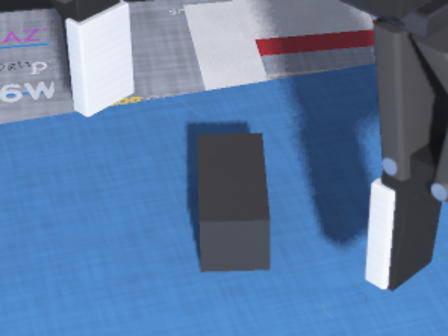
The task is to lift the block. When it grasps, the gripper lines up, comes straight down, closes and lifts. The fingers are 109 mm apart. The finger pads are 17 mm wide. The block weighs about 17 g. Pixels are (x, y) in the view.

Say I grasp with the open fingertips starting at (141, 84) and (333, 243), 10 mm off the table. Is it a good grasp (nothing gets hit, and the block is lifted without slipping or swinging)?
No.
